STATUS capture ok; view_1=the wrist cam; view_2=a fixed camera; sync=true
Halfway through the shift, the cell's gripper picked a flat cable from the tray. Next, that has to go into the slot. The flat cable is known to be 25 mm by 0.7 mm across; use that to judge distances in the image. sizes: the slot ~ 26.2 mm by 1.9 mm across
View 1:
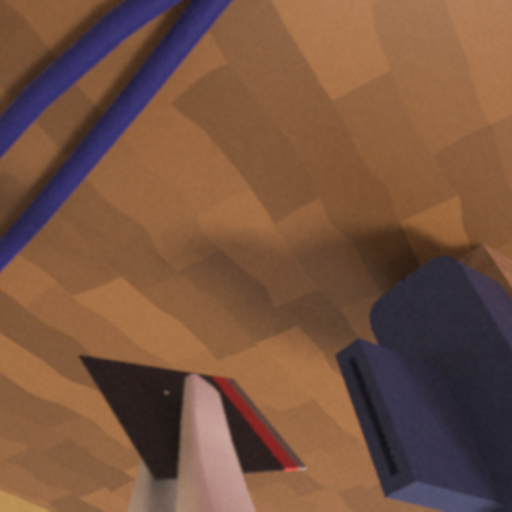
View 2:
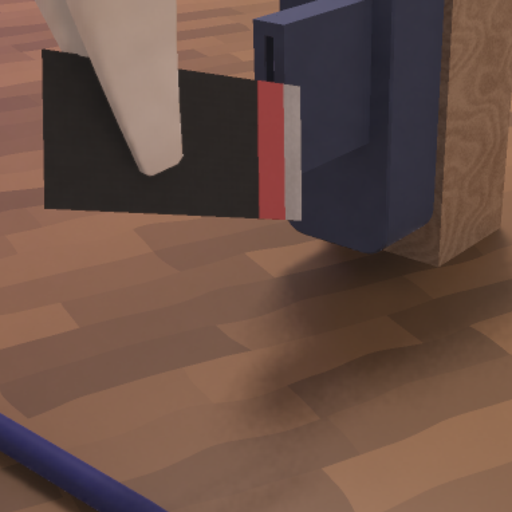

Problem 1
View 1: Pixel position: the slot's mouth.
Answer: (370, 411)
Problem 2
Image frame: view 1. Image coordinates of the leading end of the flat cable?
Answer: (267, 421)
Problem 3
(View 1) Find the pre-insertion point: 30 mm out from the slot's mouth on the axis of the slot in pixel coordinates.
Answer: (266, 377)
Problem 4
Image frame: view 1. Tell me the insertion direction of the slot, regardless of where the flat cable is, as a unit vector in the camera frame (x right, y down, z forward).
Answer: [0.82, 0.38, 0.43]
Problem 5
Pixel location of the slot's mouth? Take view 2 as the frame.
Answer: (269, 101)
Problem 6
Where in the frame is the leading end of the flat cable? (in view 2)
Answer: (299, 153)
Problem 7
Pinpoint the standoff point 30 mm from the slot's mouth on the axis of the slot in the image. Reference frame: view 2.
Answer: (165, 141)
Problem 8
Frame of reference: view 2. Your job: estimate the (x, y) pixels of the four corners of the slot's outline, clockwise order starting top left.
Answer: (264, 36), (272, 38), (274, 164), (267, 162)
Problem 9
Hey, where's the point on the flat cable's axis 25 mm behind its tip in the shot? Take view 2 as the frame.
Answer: (188, 143)
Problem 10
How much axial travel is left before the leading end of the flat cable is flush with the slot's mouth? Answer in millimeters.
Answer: 12.9 mm
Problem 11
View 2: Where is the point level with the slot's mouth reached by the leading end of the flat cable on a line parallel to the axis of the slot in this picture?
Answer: (340, 135)
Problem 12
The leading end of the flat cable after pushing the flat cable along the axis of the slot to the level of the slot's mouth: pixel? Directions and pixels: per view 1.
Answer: (308, 432)
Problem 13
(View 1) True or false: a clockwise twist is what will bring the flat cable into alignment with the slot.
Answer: True
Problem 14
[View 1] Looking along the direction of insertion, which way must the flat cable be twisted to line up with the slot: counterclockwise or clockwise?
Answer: clockwise
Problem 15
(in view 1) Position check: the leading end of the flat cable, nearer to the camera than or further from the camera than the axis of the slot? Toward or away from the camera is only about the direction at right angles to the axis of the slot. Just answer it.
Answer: Further
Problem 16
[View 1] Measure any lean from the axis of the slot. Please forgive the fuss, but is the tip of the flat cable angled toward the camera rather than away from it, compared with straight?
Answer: No
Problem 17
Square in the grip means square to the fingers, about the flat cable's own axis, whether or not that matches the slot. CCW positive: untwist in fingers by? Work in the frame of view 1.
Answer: -19°
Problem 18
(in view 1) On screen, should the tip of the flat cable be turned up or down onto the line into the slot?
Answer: down
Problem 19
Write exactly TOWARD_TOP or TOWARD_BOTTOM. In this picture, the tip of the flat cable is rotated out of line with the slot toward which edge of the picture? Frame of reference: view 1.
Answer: TOWARD_TOP
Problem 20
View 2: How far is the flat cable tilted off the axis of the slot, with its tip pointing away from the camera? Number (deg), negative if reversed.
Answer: -5
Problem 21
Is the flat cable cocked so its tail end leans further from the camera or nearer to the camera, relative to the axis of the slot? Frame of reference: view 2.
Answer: Further
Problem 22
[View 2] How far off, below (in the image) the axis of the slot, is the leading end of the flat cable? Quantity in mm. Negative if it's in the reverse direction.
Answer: 11.4
